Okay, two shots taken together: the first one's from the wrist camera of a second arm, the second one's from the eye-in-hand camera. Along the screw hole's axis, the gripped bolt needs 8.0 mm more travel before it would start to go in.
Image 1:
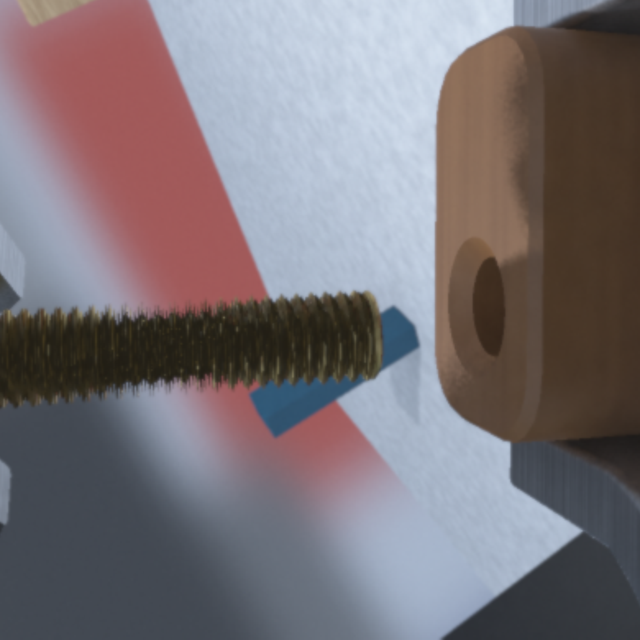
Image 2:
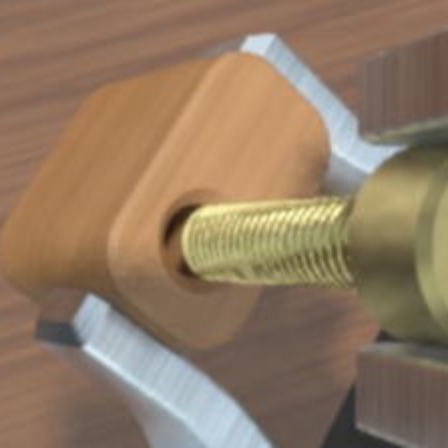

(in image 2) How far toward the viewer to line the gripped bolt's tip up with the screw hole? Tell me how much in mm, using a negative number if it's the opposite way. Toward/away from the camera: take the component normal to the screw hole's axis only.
-4.3

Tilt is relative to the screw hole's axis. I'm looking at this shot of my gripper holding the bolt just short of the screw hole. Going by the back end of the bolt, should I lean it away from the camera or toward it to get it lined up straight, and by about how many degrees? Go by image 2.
Away from the camera, 4°

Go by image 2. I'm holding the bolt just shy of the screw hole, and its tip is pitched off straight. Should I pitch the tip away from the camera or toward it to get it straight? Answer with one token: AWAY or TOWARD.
TOWARD
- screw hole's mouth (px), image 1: [474, 306]
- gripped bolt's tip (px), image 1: [372, 334]
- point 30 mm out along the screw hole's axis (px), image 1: [106, 314]
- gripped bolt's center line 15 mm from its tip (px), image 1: [195, 346]
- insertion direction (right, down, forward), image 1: [0.96, 0.00, 0.28]
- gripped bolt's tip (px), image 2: [213, 242]
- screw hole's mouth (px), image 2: [204, 241]
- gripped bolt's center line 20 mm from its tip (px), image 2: [333, 243]
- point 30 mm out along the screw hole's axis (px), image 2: [397, 241]
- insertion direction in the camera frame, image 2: [-0.53, -0.01, 0.85]
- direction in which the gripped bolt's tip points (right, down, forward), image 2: [-0.48, -0.02, 0.88]
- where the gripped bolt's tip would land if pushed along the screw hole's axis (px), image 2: [171, 242]
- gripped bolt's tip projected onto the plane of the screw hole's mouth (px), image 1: [458, 332]

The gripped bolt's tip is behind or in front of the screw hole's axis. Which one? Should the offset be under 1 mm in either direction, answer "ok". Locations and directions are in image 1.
behind

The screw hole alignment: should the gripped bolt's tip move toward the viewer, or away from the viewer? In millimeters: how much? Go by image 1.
toward, 3.7 mm

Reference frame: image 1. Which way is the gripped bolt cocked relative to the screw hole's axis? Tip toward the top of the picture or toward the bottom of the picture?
up
